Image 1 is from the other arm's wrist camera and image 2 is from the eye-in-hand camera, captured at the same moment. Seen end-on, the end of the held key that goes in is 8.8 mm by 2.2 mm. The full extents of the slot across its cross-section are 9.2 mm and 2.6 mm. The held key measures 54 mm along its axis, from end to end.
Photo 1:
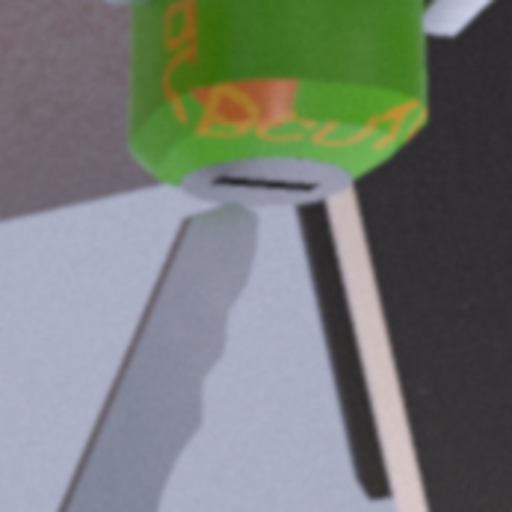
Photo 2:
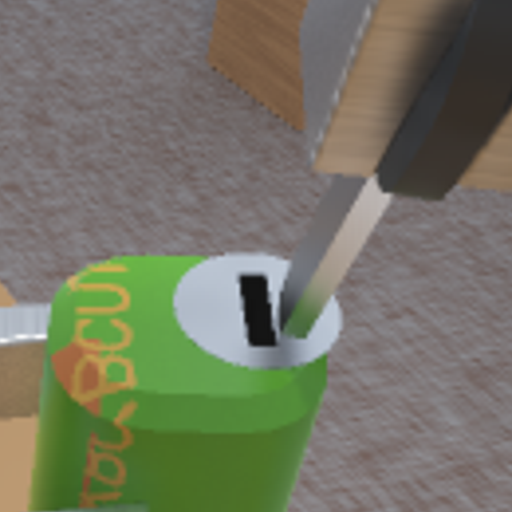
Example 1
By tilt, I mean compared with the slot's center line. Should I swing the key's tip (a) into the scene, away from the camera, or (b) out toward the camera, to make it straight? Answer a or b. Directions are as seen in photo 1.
b

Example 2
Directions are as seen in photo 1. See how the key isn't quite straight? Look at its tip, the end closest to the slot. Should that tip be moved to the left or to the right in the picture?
Left

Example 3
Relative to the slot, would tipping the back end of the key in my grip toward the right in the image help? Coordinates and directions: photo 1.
Yes

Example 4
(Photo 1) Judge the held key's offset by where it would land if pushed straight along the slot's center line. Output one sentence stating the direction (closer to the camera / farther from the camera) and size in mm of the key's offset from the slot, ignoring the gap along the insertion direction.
The key is 2 mm farther from the camera.

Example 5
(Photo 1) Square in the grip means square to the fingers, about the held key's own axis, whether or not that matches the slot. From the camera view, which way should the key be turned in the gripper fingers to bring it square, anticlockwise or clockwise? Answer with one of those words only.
anticlockwise

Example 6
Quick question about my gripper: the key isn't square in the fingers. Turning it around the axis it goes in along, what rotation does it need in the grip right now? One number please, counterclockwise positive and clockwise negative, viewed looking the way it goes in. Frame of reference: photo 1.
8°

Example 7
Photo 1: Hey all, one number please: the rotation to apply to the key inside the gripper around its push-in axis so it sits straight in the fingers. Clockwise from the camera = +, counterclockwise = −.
-8°

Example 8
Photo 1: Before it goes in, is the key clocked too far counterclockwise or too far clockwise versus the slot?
clockwise

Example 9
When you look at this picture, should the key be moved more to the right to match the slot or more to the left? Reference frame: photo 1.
right
